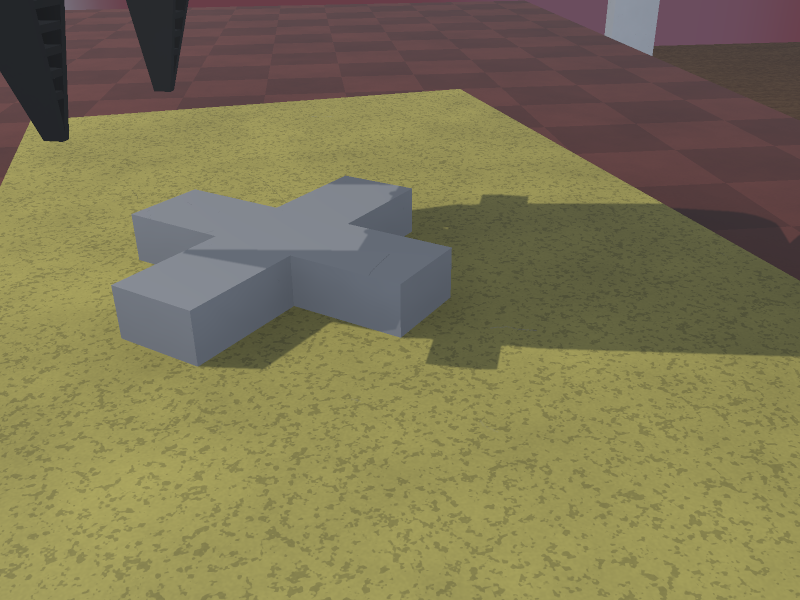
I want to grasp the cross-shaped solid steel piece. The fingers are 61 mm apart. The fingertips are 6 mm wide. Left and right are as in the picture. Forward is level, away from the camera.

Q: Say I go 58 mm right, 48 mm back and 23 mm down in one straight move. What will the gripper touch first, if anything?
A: Nothing
